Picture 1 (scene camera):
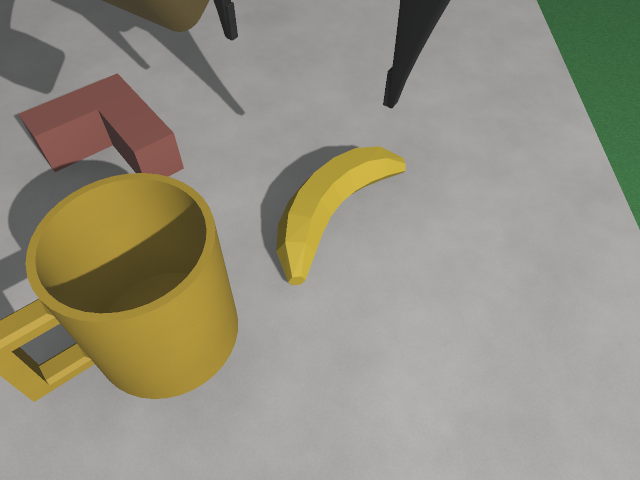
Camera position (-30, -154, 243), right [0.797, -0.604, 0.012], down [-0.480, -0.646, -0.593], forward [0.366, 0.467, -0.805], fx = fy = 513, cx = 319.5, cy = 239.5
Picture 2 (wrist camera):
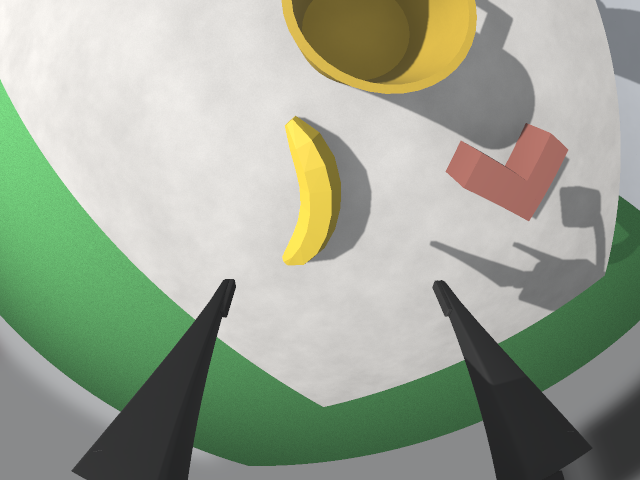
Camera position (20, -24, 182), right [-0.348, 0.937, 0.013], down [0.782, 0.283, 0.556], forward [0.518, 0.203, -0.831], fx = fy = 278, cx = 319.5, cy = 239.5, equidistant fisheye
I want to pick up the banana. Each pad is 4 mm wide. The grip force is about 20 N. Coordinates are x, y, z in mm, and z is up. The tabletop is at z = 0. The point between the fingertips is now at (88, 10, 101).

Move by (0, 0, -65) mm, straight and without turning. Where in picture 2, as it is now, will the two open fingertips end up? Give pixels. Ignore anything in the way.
(261, 208) and (397, 211)

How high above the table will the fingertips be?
35 mm

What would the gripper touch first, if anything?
Nothing
